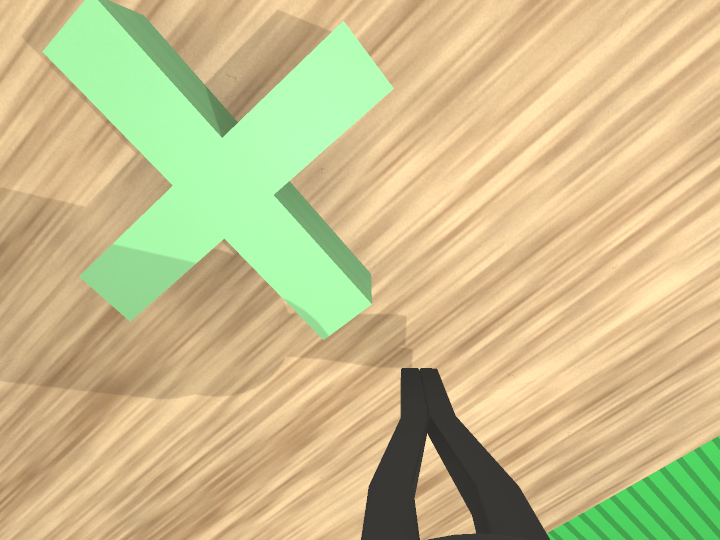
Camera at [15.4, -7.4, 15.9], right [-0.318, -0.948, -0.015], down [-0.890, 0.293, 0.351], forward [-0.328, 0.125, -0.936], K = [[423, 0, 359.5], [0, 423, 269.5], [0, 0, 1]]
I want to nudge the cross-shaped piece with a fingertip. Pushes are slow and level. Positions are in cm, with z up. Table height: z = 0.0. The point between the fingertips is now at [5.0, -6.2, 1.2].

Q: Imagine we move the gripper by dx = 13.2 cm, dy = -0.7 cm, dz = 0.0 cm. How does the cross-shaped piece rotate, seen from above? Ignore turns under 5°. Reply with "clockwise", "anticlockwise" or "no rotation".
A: anticlockwise

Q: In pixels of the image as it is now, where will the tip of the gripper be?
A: [322, 23]

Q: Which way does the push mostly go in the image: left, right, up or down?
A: up

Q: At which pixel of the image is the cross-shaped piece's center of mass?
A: [236, 183]

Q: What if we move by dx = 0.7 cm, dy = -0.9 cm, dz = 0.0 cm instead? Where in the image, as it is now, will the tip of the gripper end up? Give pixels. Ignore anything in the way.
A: [435, 358]

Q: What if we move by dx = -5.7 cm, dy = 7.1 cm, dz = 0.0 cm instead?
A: [306, 514]
